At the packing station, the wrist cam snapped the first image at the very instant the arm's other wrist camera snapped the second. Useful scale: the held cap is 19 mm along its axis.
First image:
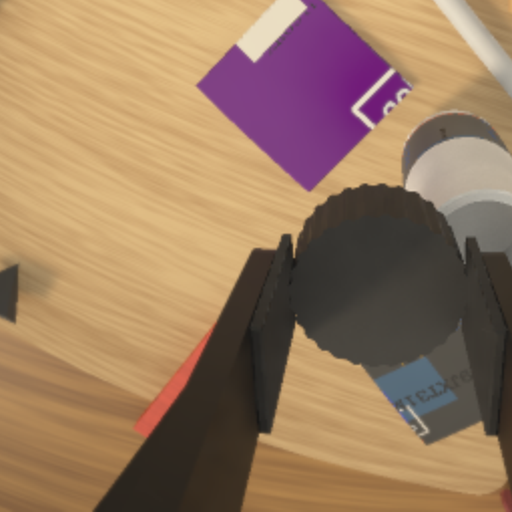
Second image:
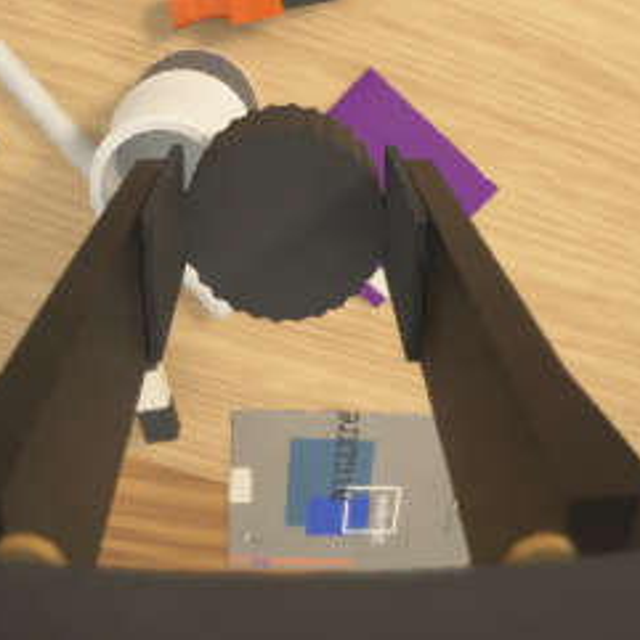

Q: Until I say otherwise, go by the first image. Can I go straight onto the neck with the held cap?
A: Not yet. Tilt the held cap's back end 2° to the left, pivoting on its leading end. Move the held cap 25 mm to the right and 4 mm further from the camera. Then slide it straight on.
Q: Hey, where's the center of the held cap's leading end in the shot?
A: [376, 256]
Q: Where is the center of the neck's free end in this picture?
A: [483, 248]
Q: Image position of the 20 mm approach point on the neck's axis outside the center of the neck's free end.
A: [497, 287]
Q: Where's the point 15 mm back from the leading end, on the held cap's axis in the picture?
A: [378, 286]
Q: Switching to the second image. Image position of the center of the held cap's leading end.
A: [286, 194]
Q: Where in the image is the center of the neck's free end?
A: [161, 189]
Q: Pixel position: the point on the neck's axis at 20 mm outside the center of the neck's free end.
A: [147, 224]
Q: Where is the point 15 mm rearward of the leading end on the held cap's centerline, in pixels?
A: [283, 221]
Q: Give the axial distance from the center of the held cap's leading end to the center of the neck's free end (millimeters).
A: 3 mm
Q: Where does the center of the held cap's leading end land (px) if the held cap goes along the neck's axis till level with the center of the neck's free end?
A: [286, 189]
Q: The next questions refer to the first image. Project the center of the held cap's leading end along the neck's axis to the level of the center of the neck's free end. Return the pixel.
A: [376, 250]
